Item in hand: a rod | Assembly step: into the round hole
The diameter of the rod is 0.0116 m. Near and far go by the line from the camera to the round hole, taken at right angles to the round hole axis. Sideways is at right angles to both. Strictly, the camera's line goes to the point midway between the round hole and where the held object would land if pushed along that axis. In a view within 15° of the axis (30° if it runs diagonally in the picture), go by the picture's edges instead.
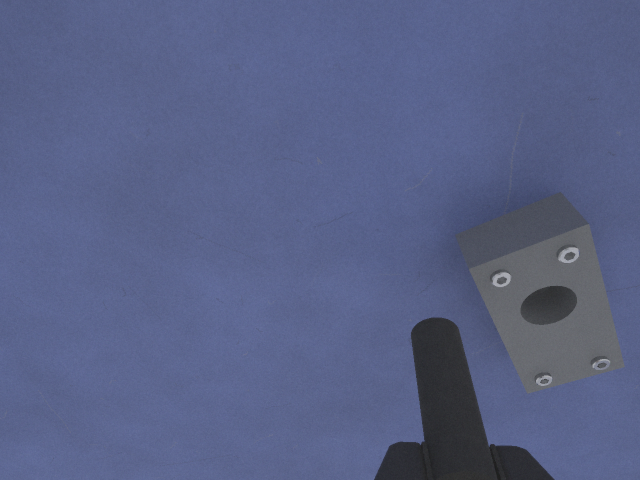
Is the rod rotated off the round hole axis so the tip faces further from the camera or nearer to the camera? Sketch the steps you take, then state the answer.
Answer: If it were straight, the rod would be seen about 49° from end-on
It's seen about 47° from end-on
Its rear end leans 49 - 47 = 2° nearer to the camera, so its tip points further from the camera
Final answer: further

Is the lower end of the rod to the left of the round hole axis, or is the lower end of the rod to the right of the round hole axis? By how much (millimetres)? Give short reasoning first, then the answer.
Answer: Tip at (434,334), round hole at (548,306)
Gap along the axis ≈ 3.5 mm
Pushed straight in, it lands at (432,324)
Its miss has a component of 114.7 px to the left
Scale that way ≈ 4.28 px/mm
Offset = 114.7 / 4.28 = 26.8 mm
Final answer: left, 26.8 mm

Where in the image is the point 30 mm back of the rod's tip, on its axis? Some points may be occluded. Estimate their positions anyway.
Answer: (457,454)

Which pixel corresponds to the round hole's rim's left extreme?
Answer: (521,314)

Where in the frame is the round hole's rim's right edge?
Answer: (576,297)

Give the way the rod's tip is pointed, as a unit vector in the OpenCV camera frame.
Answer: [0.08, -0.56, 0.82]

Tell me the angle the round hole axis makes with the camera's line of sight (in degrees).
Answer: 50°

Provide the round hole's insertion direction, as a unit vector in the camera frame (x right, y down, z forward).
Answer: [0.03, -0.58, 0.82]

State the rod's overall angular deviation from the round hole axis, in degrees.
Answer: 3°
